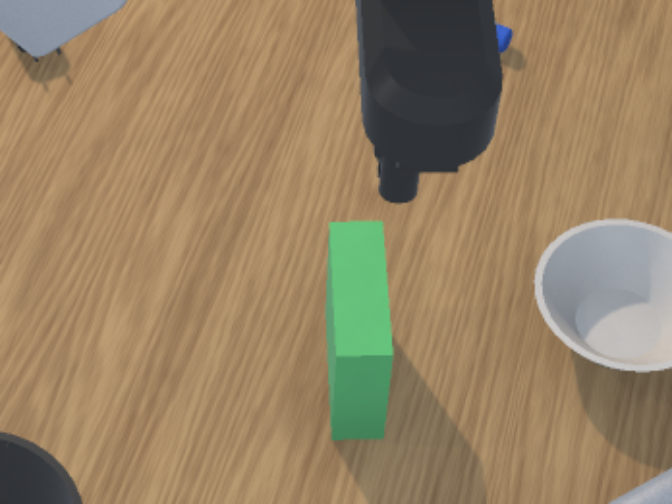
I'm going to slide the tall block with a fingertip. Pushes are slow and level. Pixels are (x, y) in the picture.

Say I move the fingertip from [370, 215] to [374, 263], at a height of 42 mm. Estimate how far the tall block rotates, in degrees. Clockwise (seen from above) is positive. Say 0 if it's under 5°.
0
